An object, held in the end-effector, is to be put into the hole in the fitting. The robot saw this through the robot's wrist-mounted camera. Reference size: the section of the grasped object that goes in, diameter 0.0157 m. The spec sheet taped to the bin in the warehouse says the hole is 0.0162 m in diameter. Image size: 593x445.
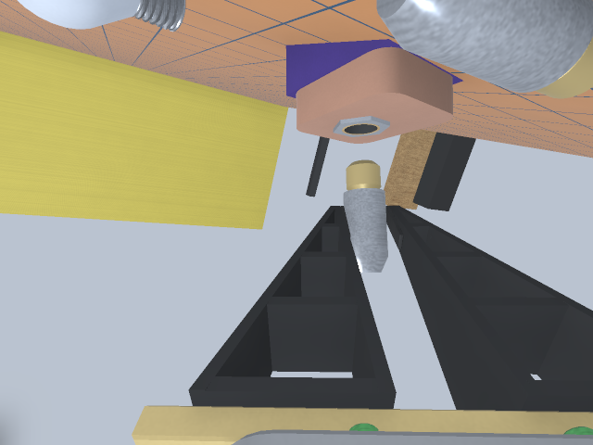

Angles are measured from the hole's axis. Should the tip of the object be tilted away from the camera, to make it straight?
No
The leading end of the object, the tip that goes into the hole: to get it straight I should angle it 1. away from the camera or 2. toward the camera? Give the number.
2
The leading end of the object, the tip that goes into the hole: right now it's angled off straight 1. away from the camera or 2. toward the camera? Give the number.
1
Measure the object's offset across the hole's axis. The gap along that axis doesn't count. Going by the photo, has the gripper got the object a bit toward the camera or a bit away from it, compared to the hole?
A bit toward the camera, 8.9 mm.
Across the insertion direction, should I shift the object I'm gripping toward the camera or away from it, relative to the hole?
I should shift it away from the camera.
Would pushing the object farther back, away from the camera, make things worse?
No
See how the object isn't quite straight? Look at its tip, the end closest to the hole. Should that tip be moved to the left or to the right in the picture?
Right
